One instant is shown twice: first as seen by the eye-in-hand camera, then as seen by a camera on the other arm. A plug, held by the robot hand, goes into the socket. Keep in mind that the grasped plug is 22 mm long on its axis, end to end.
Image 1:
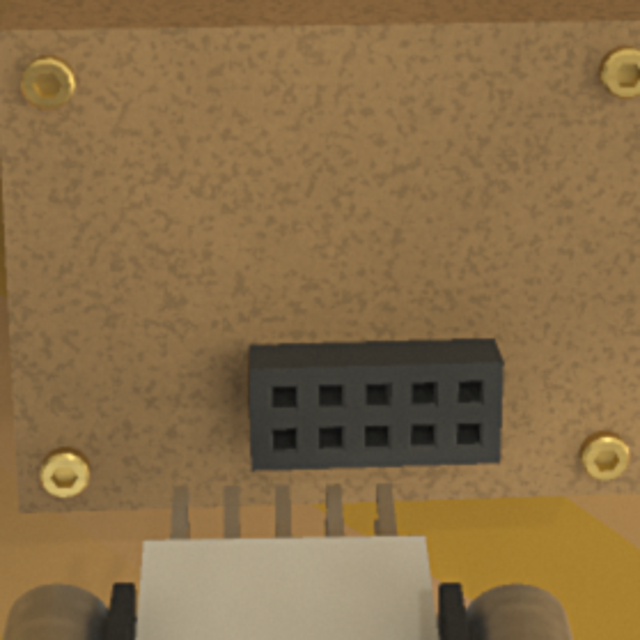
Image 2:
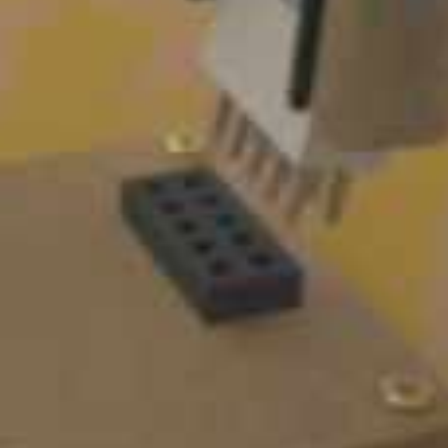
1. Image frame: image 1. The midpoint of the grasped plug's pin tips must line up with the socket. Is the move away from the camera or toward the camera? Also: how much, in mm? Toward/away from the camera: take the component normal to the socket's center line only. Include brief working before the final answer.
Image 1: leading end at (282,508), socket at (377,417)
Image 2: leading end at (270,178), socket at (207,222)
Let g be the gap along the axis, d the offset away from image 1's camera, and s the offset to the right in image 1
s ≈ -11.1 mm
In image 1 it looks 6.7 mm out along the axis: 0.54 g + 0.84 d + 0.06 s = 6.7
In image 2 it looks 5.3 mm out along the axis: 0.87 g + 0.26 d + 0.43 s = 5.3
Solving: g = 11.1 mm, d = 1.6 mm
Final answer: 1.6 mm toward
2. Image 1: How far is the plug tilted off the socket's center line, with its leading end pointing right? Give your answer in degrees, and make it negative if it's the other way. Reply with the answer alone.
3
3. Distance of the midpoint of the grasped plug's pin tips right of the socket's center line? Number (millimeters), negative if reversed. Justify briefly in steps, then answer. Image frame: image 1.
Leading end at (282,508), socket at (377,417)
Gap along the axis ≈ 11.2 mm
Pushed straight in, it lands at (277,443)
Its miss has a component of 101.9 px left
Scale that way ≈ 9.17 px/mm
Offset = 101.9 / 9.17 = 11.1 mm
Final answer: -11.1
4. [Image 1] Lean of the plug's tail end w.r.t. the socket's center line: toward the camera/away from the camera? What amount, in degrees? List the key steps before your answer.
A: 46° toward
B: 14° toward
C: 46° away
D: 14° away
Leading end at (282,508)
10 mm back along its center line: (284,595)
If it were straight, that would be at (287,575)
The difference has a component of 22.5 px away from the camera
At about 9.25 px/mm, that's 22.5 / 9.25 = 2.4 mm
Its tail end leans asin(2.4 / 10) = 14° that way, so its leading end points toward the camera
Final answer: D
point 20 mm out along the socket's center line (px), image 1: (401,536)
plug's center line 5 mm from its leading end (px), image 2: (281,139)
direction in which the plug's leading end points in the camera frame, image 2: [-0.23, 0.93, 0.27]
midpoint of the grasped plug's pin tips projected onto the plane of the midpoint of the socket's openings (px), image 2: (267,261)
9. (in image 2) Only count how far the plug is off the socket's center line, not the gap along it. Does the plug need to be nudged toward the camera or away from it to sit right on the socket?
Away from it
